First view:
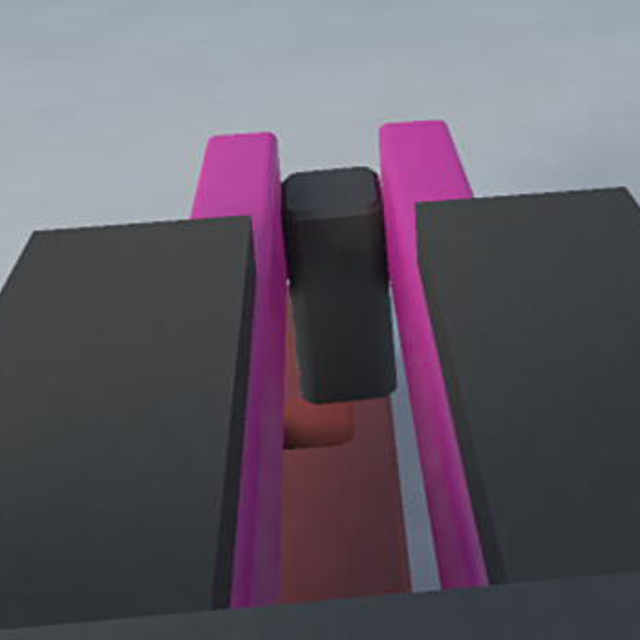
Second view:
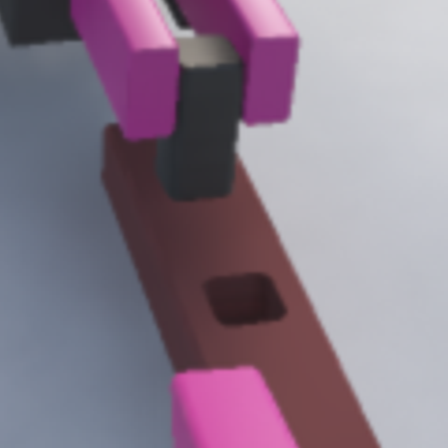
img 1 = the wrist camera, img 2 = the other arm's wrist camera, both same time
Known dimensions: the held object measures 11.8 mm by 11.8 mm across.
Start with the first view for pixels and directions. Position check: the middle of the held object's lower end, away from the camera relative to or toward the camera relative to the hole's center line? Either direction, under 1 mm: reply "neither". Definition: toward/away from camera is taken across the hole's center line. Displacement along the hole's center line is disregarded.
toward
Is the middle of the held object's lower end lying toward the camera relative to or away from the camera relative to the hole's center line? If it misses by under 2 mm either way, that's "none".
toward
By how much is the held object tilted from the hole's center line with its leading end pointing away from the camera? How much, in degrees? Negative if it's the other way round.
5
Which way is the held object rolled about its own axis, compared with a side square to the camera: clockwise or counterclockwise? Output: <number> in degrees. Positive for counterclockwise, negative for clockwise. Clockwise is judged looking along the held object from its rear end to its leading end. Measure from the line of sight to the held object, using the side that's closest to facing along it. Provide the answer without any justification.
-1
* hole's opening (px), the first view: (307, 421)
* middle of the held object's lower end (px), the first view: (348, 376)
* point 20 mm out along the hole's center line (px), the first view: (296, 291)
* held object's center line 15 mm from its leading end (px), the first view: (338, 272)
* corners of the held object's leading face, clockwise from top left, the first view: (307, 357), (386, 349), (392, 397), (308, 406)
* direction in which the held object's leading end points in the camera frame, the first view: [0.07, 0.93, 0.37]
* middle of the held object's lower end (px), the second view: (193, 184)
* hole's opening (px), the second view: (244, 299)
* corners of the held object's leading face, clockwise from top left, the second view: (157, 172), (212, 166), (230, 197), (173, 203)
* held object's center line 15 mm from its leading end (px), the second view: (199, 109)
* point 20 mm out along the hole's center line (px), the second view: (256, 209)
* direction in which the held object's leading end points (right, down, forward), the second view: [-0.04, 0.79, 0.61]
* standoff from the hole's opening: 15.0 mm
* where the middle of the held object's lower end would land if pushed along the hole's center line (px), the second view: (187, 249)
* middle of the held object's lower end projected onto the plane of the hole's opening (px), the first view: (355, 480)
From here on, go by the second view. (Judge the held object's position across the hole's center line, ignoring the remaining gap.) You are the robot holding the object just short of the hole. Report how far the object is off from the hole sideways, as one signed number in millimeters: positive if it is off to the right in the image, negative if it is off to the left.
-11.0 mm
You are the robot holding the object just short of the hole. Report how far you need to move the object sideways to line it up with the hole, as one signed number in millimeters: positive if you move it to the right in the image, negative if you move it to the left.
+11.0 mm
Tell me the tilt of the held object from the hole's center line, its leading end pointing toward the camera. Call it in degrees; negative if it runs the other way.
5
